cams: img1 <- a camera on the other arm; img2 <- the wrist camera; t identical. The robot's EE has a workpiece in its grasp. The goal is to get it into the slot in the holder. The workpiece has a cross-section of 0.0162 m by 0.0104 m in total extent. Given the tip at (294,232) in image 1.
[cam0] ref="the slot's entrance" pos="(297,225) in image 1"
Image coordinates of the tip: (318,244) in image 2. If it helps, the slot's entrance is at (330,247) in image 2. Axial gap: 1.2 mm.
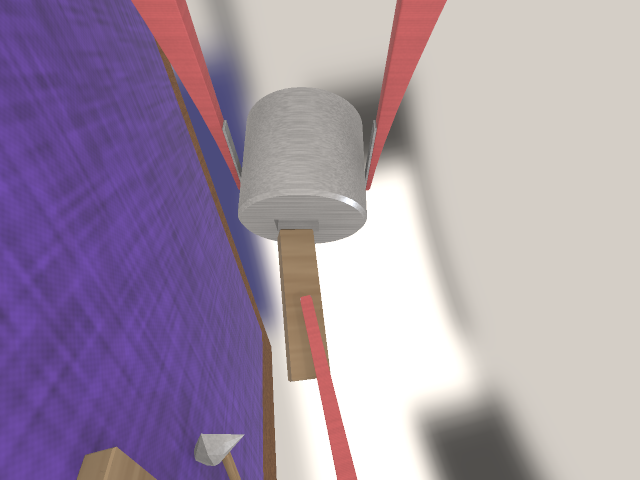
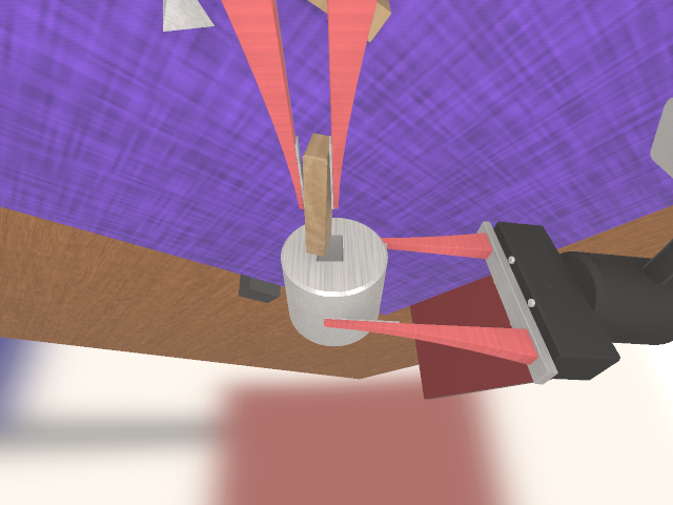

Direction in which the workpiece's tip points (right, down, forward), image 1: [-0.12, -0.91, 0.39]
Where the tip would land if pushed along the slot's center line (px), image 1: (294,230)
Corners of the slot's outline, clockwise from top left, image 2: (317,235), (342,235), (343,261), (316,261)
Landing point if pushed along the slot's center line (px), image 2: (318,245)
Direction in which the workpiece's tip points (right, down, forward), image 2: [-0.05, 0.59, 0.81]

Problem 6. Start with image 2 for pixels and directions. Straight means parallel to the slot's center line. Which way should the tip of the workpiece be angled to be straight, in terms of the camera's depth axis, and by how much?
Toward the camera, 7.0°

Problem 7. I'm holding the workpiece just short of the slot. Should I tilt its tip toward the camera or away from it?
Toward the camera.
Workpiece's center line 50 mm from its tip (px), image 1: (304,336)
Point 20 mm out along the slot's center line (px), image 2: (329,221)
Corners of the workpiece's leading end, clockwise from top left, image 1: (280,229), (311,228), (307,236), (278,236)
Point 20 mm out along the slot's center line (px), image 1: (296,265)

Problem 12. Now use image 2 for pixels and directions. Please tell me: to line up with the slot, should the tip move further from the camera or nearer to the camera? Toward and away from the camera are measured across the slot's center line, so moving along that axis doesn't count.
Nearer

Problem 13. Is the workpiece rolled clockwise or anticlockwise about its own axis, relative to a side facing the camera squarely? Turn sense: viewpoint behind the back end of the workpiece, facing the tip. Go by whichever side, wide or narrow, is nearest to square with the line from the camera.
Clockwise

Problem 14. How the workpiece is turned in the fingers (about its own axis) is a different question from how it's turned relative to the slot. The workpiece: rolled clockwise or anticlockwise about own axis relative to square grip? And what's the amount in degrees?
Clockwise, 13.4°

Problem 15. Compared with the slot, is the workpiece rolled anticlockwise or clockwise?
Clockwise

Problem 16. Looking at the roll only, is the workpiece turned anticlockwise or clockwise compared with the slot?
Clockwise

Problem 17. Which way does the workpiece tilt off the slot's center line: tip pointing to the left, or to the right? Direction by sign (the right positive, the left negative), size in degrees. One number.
-1.9

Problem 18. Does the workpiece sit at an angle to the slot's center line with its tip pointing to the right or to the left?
Left

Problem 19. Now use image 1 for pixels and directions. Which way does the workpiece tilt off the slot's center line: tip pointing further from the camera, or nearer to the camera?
Further

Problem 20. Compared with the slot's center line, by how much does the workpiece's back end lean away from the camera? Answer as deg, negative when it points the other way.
-2.7
